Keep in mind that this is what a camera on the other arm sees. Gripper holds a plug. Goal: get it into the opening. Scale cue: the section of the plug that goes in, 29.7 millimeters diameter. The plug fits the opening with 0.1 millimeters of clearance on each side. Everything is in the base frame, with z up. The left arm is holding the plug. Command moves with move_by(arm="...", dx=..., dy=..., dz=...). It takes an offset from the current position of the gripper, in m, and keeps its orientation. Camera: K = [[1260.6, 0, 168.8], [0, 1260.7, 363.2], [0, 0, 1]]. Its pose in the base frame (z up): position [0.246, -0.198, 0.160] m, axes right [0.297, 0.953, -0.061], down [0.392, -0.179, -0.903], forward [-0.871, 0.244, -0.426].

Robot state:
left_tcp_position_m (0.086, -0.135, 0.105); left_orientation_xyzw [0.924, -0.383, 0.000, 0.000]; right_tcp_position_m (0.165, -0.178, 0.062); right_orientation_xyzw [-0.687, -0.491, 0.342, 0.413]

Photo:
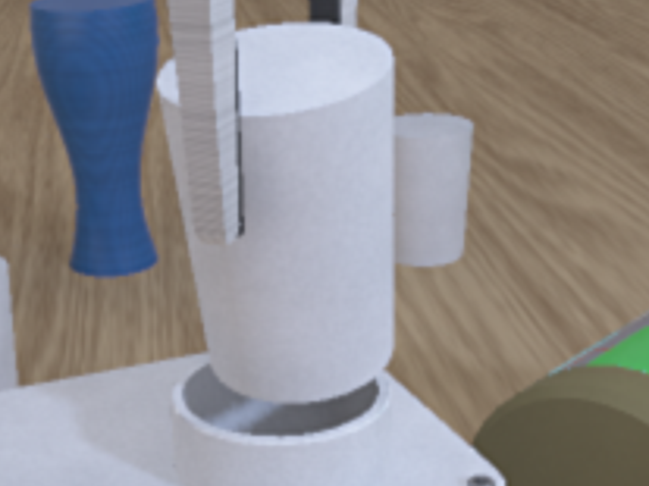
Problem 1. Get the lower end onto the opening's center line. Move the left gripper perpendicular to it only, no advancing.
move_by(arm="left", dx=0.003, dy=-0.005, dz=0.000)
